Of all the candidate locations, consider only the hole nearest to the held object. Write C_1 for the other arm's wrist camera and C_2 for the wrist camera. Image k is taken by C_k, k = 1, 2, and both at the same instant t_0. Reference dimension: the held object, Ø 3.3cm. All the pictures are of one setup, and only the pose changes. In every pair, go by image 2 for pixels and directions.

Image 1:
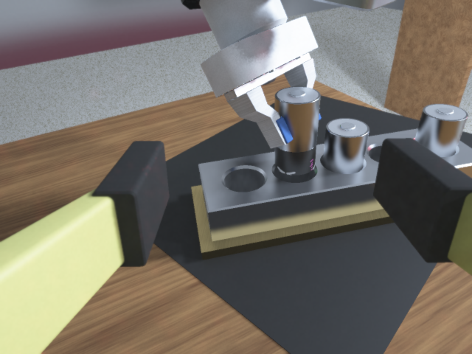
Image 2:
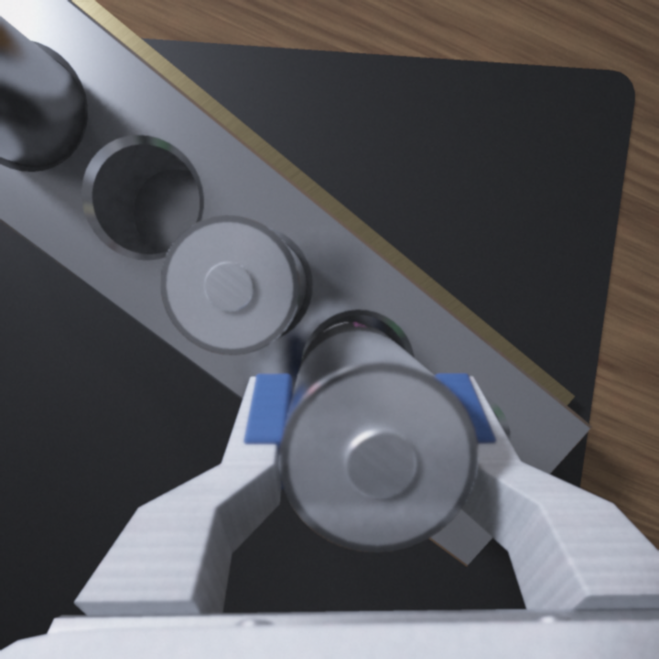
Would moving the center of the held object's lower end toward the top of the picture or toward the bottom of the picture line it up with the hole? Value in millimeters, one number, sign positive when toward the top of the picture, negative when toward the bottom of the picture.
1.5
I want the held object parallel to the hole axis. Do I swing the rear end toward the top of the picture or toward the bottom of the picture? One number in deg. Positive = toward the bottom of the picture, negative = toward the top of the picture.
0

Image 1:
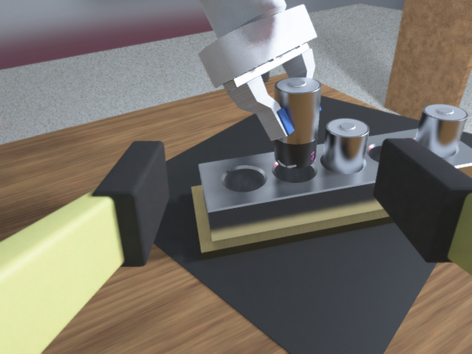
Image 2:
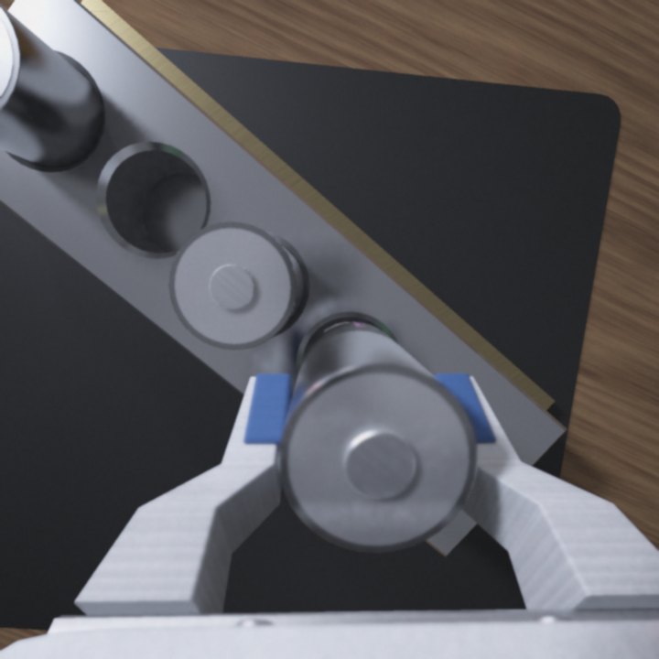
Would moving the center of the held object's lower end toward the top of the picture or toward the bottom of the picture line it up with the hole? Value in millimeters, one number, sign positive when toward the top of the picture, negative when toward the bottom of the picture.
0.0
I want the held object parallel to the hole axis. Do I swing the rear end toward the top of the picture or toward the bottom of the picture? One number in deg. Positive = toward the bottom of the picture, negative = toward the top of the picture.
0

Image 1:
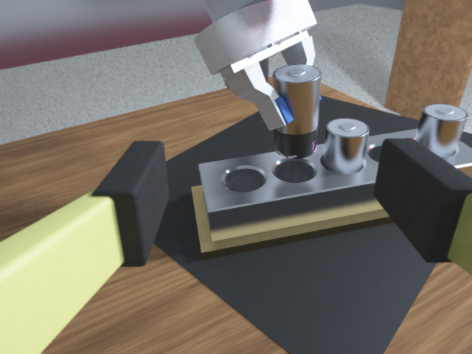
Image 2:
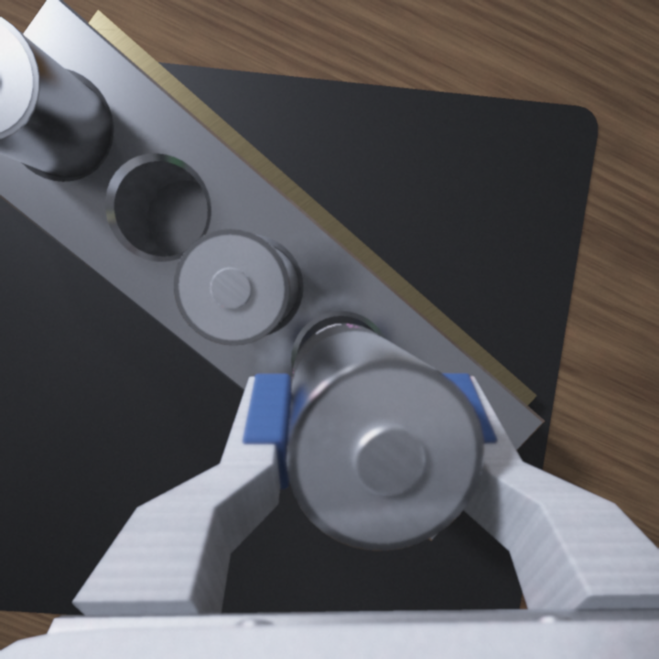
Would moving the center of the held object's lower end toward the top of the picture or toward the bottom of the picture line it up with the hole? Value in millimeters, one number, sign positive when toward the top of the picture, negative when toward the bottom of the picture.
0.0
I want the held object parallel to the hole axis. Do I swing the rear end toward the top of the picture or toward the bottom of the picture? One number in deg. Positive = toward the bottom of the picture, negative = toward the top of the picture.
1

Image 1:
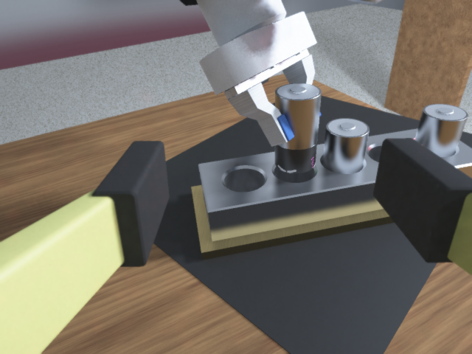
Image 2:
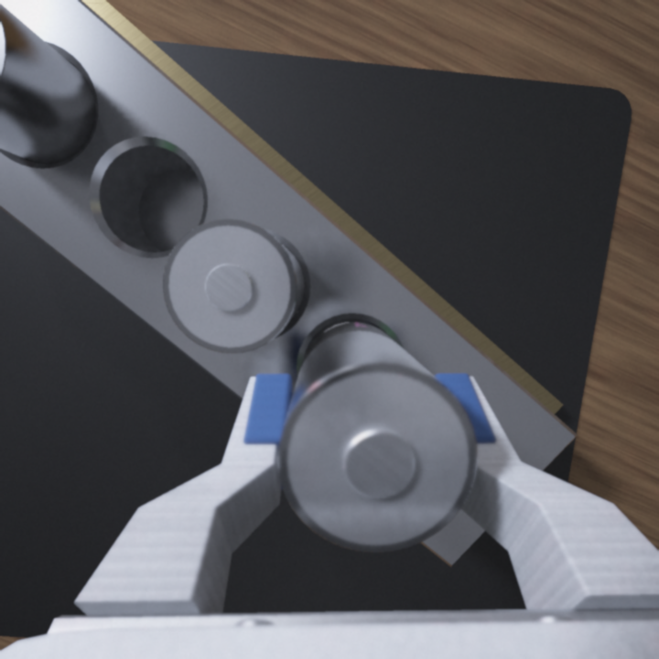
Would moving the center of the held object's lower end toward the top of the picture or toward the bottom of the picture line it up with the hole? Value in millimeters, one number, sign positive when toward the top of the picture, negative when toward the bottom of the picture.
0.0
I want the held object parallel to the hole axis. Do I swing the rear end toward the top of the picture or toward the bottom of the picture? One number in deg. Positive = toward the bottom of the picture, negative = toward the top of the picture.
0

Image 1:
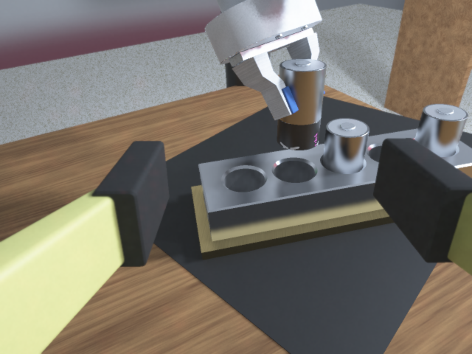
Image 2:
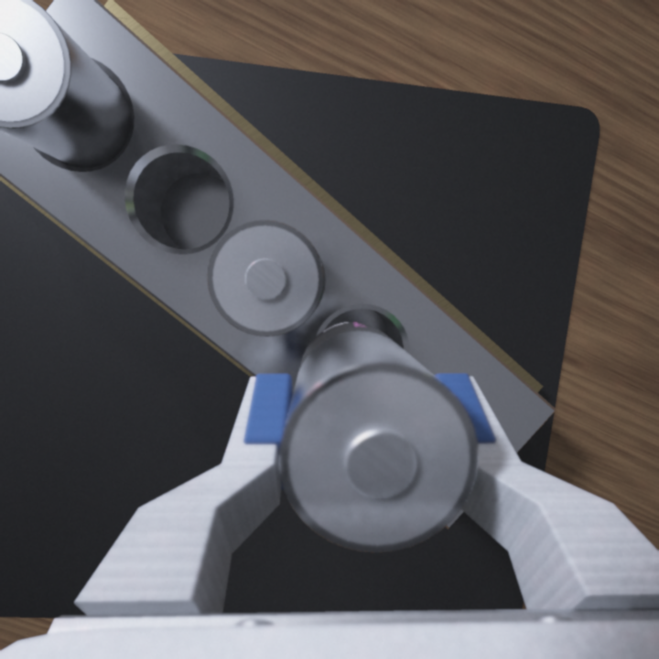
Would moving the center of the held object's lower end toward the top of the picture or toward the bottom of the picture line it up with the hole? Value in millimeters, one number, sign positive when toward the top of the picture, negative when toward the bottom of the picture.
2.1
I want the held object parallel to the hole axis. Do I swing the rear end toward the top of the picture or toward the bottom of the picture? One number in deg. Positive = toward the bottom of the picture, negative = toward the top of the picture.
0

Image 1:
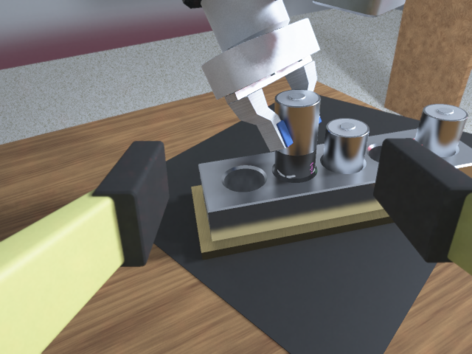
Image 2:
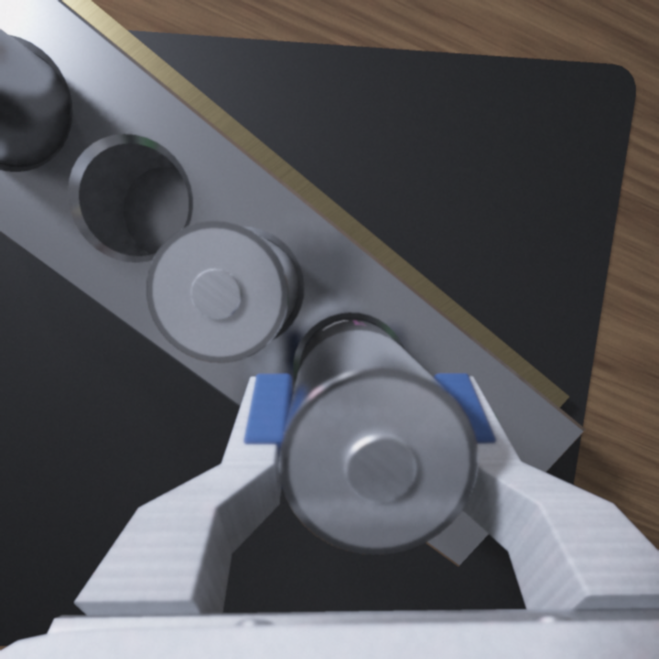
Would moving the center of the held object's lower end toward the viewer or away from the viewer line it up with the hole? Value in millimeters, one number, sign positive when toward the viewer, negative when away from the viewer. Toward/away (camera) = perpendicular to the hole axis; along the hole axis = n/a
-0.1
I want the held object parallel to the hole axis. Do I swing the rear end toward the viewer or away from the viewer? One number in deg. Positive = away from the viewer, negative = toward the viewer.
0
